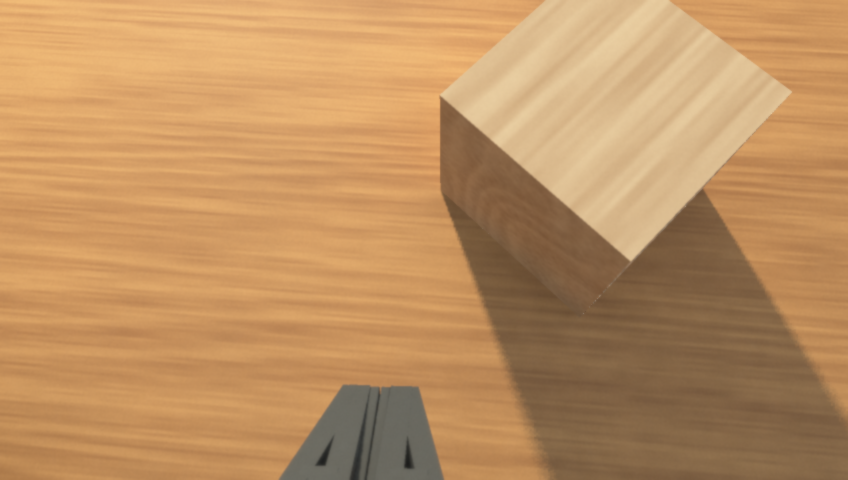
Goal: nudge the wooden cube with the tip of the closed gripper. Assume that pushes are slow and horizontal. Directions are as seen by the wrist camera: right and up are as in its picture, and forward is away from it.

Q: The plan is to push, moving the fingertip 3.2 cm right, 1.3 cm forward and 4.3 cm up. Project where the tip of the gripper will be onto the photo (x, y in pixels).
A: (561, 177)

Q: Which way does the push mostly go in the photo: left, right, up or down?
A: up

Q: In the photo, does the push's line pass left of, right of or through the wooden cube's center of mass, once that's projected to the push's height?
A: Through it

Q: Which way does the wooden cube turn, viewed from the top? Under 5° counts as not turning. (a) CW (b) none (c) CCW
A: b

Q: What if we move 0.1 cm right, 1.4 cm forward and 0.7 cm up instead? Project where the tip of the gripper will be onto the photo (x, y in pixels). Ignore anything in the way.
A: (392, 371)

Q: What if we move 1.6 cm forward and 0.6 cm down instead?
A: (387, 437)

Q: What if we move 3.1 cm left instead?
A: (195, 429)

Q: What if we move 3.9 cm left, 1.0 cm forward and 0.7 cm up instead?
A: (166, 376)
